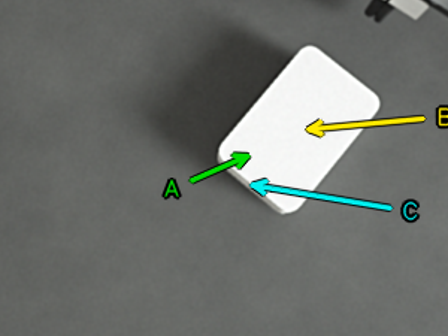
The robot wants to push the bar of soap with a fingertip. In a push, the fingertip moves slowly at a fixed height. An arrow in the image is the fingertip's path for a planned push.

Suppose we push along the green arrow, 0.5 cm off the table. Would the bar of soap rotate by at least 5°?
No.
